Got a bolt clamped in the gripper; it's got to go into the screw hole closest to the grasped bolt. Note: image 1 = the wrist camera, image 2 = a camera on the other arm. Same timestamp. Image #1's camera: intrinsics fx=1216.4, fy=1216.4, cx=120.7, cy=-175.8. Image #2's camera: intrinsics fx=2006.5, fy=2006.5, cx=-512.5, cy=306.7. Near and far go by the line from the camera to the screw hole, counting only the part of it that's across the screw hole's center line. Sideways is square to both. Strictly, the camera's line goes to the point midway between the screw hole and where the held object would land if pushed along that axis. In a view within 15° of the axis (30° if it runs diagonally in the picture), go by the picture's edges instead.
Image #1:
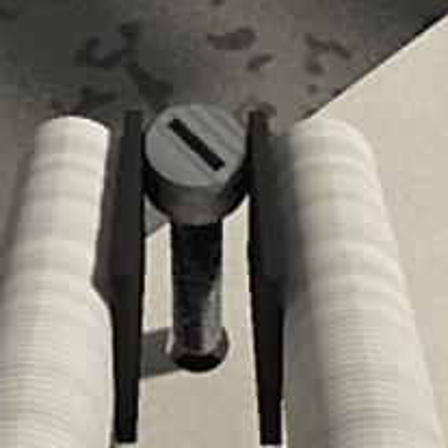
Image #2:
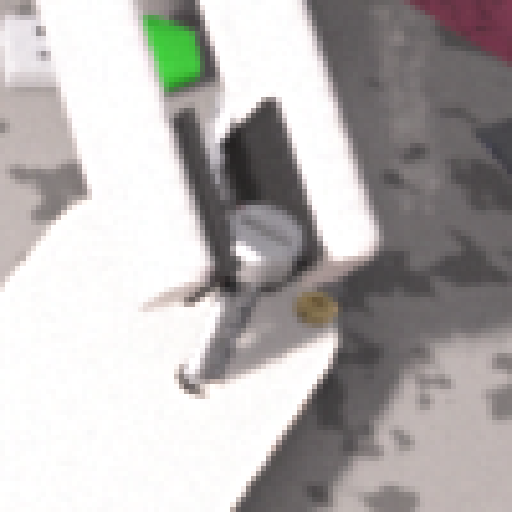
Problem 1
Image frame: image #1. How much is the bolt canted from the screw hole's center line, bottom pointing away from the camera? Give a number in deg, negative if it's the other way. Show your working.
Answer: If it were straight, the bolt would be seen about 29° from end-on
It's seen about 29° from end-on
Its top leans 29 - 29 = 0°
Final answer: 0
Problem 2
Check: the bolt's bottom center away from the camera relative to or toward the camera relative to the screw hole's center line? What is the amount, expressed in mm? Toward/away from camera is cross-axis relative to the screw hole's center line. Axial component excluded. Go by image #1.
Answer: 0.0 mm
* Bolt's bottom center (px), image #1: (197, 332)
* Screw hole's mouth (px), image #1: (197, 342)
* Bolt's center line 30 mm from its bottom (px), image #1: (195, 146)
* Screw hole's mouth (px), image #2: (199, 379)
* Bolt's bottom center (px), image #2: (202, 371)
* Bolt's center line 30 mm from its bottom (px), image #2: (265, 233)
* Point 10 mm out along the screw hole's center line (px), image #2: (218, 336)
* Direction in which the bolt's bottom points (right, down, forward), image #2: [0.03, 0.60, 0.80]
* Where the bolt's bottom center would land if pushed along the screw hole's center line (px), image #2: (199, 379)
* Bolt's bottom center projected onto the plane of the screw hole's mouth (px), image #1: (197, 342)
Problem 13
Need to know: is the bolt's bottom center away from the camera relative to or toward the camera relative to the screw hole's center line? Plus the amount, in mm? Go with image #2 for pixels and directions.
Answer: 0.0 mm
